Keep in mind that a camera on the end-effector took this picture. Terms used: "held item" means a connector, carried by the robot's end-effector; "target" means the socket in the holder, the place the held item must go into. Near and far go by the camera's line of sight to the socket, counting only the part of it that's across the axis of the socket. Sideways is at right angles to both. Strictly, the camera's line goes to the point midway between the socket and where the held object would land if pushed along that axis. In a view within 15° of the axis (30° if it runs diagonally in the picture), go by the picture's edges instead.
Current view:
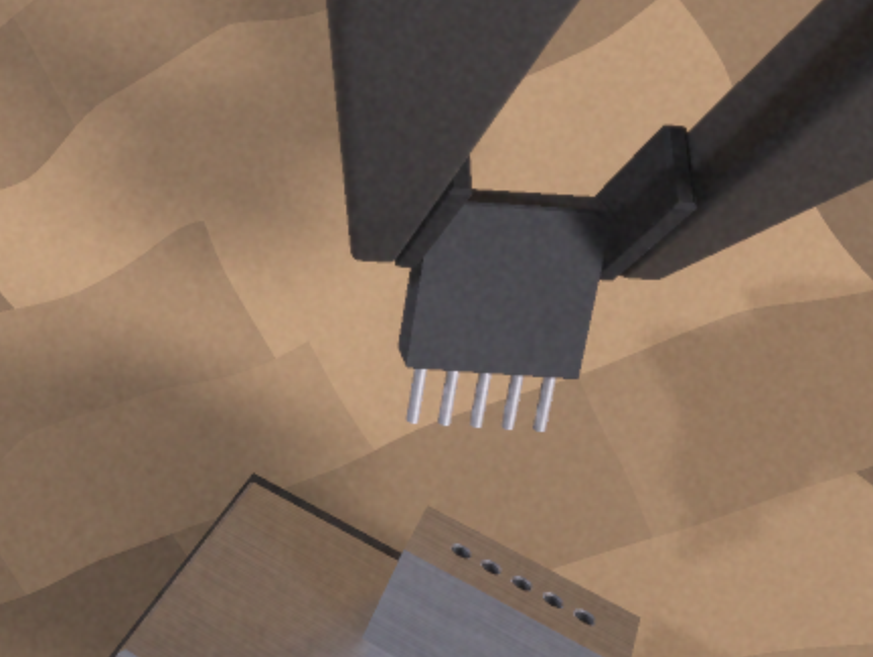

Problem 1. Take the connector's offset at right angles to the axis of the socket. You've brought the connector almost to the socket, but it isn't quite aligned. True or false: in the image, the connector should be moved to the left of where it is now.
False

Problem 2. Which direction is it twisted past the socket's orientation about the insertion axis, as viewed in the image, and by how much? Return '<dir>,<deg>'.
counterclockwise,26.3

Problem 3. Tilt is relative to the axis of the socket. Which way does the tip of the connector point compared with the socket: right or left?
Right

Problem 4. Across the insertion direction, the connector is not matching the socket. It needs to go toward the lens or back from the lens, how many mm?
Toward the lens, 4.2 mm.
